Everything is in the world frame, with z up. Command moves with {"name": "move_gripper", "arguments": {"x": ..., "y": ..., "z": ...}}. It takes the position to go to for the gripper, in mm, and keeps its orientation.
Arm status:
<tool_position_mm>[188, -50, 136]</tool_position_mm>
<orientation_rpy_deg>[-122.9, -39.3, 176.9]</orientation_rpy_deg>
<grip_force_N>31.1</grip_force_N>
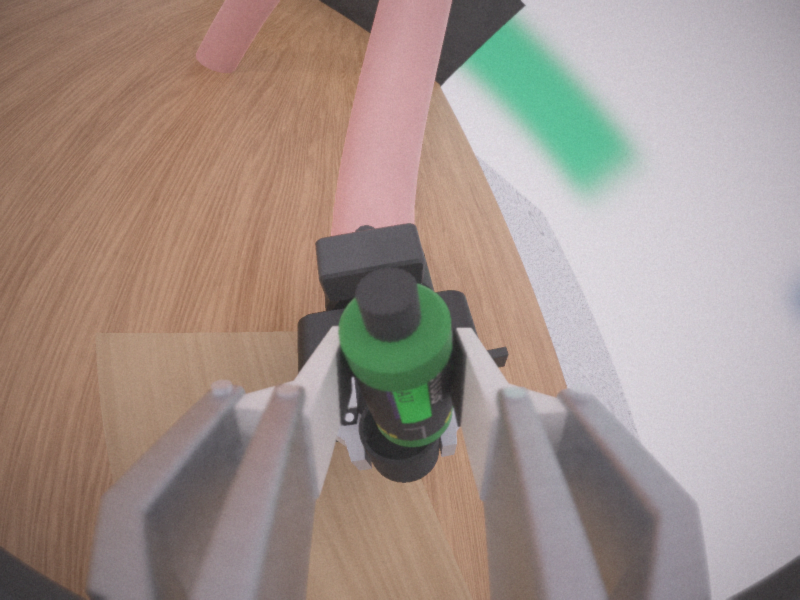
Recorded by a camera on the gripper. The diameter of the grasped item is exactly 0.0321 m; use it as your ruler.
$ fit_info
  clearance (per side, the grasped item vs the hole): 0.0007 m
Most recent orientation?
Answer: [-122.9, -39.3, 176.9]

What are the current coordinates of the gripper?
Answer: [188, -50, 136]
